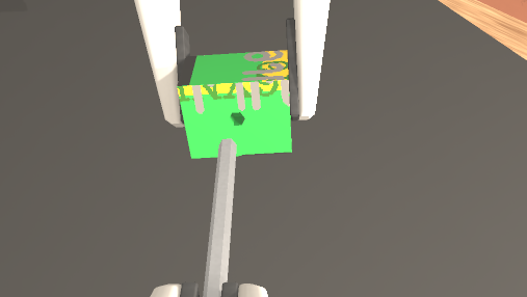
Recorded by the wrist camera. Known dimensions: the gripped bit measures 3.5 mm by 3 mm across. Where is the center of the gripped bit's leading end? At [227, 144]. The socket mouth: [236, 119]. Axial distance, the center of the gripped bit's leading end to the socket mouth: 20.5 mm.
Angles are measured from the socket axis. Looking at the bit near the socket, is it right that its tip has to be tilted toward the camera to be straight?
No
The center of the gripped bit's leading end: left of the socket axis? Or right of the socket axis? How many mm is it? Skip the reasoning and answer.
left, 1.3 mm
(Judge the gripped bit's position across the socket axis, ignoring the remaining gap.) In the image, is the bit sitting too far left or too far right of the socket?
Left
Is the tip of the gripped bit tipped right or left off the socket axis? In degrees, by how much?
left, 1°
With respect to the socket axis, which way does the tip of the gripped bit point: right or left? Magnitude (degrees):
left, 1°
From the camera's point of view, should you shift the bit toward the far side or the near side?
The far side
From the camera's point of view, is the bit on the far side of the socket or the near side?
The near side
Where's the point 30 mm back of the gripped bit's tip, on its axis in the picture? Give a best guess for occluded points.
[217, 265]
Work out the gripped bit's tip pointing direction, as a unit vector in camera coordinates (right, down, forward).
[0.00, -0.76, 0.65]
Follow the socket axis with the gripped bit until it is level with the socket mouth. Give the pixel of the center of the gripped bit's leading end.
[233, 95]
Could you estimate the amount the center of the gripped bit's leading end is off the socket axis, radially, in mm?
5.9 mm
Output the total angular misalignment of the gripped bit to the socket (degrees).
6°
